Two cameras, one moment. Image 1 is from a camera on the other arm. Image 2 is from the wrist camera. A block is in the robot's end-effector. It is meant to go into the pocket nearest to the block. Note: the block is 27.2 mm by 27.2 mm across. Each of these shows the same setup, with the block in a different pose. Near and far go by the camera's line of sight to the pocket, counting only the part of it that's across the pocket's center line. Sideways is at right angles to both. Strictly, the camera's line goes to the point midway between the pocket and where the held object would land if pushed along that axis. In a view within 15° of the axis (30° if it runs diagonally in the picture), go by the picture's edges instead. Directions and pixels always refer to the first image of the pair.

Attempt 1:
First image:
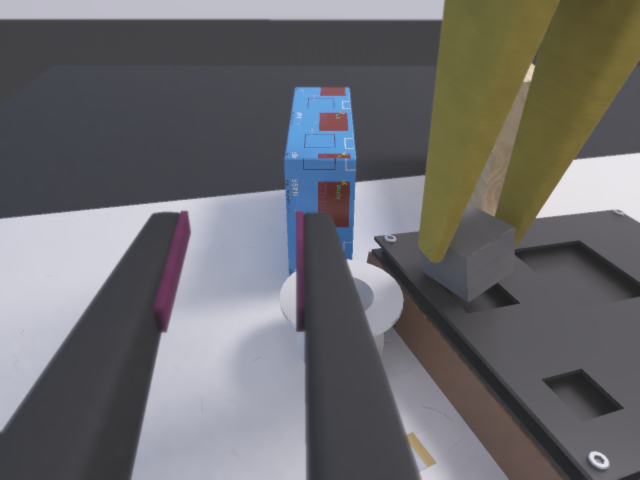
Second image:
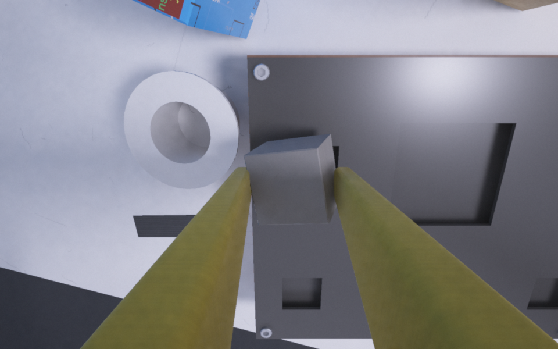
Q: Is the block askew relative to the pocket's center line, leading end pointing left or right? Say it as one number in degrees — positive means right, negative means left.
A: 13.7
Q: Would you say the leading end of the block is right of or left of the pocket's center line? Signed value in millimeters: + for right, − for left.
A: -5
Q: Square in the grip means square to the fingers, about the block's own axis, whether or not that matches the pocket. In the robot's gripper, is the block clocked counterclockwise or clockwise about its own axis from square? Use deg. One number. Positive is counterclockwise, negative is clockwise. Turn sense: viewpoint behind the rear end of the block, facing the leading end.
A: 10.8

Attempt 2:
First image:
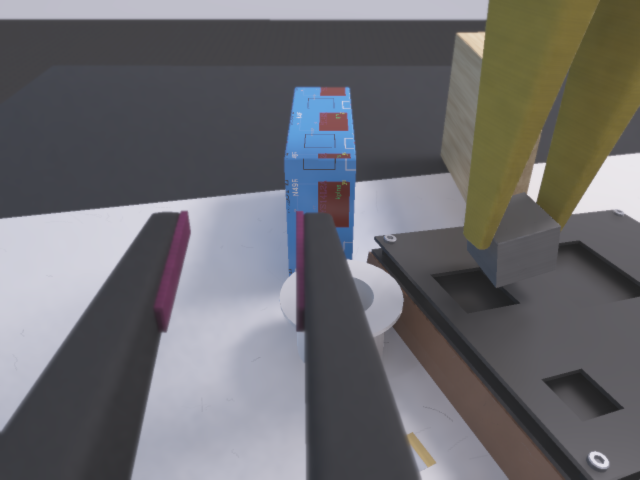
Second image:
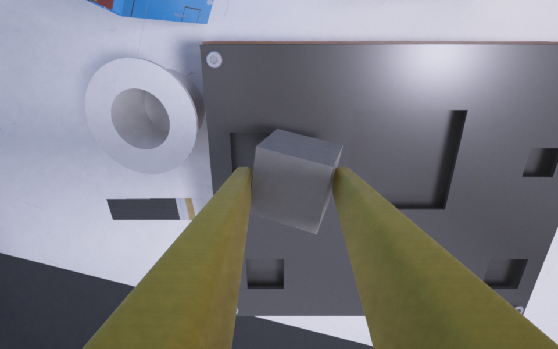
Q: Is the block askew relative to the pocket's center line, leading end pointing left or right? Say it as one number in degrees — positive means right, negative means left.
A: 11.8
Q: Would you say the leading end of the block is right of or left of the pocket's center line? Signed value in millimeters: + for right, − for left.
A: 10
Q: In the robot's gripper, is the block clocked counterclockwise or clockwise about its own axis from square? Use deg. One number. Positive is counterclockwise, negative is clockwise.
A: -8.8

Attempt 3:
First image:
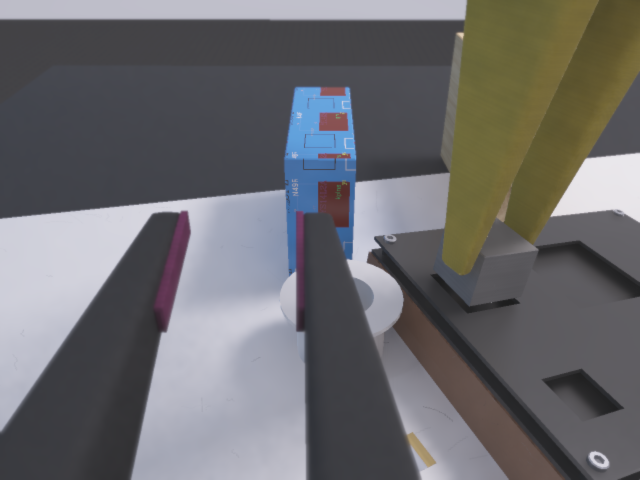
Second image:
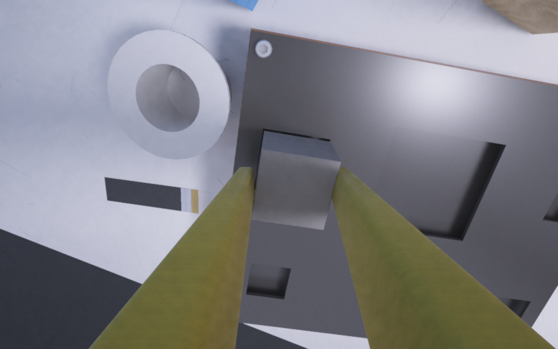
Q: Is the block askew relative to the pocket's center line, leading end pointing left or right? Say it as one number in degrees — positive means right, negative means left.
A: 0.1
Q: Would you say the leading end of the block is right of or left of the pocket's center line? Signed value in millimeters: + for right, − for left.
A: 0
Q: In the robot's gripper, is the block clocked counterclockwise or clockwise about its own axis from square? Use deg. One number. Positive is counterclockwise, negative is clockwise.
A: -9.6

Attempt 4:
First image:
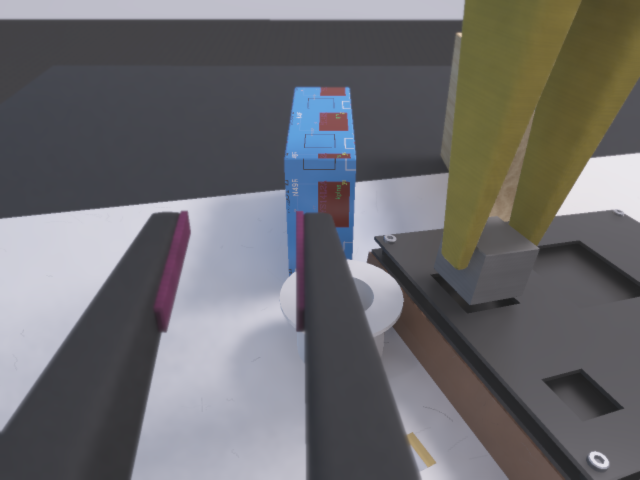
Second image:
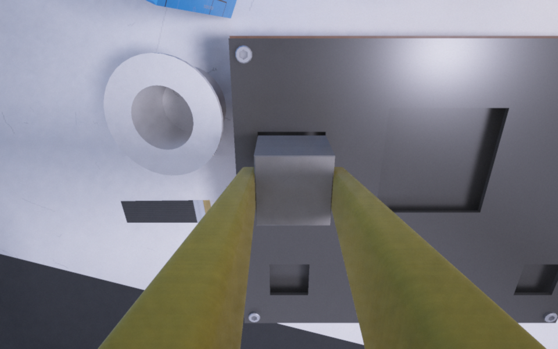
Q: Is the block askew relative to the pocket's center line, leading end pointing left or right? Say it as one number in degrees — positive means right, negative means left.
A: 0.0
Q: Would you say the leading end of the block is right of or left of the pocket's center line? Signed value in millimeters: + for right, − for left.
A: 0
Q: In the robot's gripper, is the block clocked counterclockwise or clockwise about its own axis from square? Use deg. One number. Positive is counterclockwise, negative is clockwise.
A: 0.0

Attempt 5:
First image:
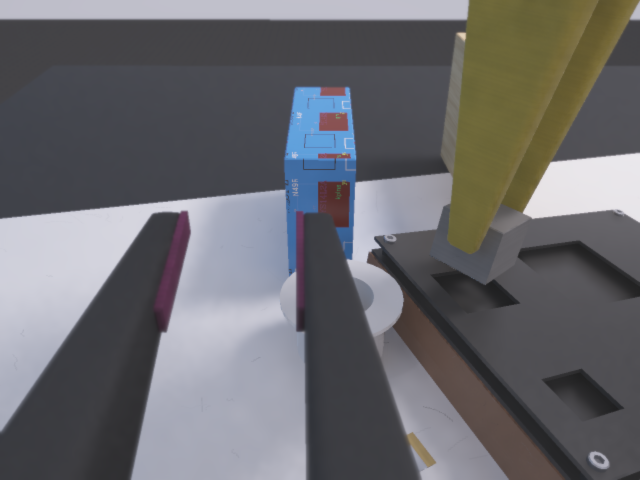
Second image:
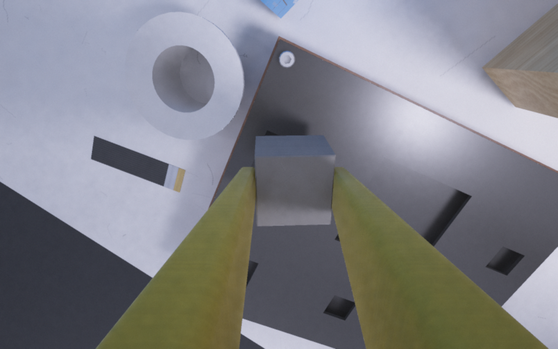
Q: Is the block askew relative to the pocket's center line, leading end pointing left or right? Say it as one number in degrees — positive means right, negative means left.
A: -1.0
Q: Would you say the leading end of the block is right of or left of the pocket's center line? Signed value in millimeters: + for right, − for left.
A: -5
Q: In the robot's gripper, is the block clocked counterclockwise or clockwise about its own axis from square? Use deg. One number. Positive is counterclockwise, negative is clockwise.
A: 0.0

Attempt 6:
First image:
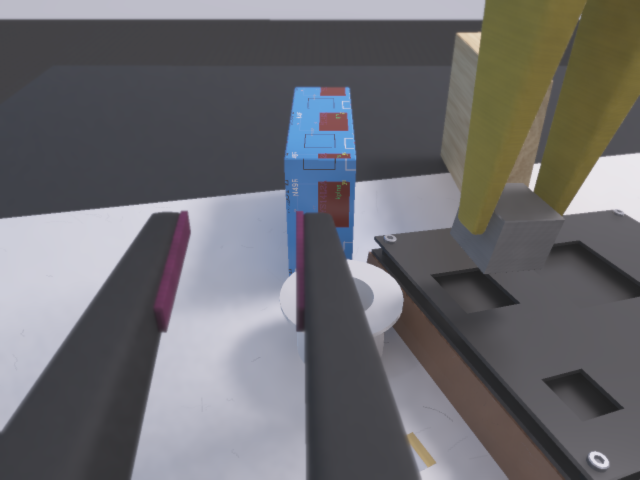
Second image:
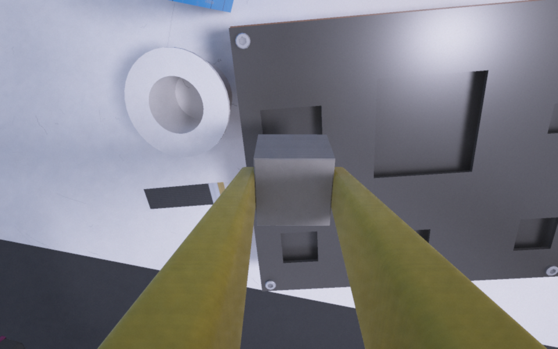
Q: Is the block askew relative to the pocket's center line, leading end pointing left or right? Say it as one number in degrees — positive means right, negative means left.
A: -2.9
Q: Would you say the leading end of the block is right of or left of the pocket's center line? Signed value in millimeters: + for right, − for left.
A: 3
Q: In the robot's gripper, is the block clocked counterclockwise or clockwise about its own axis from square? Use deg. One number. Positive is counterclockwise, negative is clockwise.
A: 0.0
